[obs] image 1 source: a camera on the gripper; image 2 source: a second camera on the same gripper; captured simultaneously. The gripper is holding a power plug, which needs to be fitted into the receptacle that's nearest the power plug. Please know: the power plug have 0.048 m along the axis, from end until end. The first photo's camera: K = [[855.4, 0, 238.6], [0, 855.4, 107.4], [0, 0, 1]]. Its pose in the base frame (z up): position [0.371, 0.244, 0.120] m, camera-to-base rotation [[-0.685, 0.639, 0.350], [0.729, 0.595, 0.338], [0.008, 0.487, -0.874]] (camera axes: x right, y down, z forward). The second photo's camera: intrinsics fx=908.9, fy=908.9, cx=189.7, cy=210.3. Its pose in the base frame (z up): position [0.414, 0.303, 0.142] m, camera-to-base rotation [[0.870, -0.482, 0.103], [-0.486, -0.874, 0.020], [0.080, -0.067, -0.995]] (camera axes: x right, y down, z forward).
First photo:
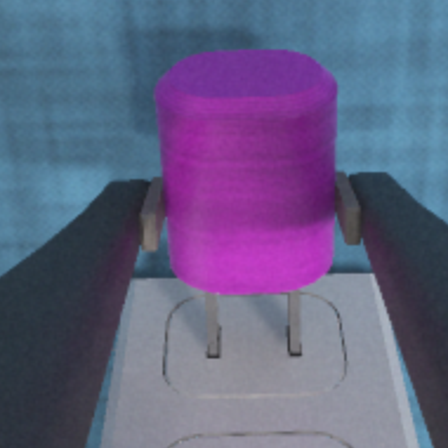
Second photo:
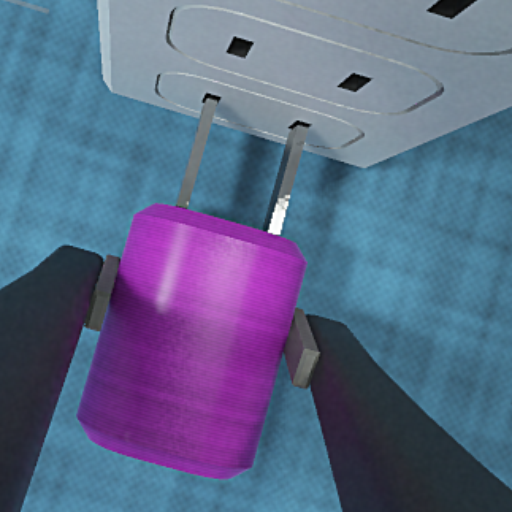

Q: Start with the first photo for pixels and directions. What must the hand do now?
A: It's lined up and straight, so slide it straight in.
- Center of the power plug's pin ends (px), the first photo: [254, 340]
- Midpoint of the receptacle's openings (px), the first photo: [254, 341]
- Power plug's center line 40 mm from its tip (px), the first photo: [247, 121]
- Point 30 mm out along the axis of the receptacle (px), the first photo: [250, 184]
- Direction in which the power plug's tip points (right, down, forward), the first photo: [0.03, 0.87, 0.48]
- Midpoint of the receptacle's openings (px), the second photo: [255, 113]
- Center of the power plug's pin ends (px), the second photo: [255, 114]
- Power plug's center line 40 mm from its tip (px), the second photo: [175, 399]
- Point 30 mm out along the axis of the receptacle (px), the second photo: [195, 325]
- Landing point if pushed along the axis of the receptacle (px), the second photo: [255, 113]
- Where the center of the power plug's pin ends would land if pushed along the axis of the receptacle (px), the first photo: [254, 341]
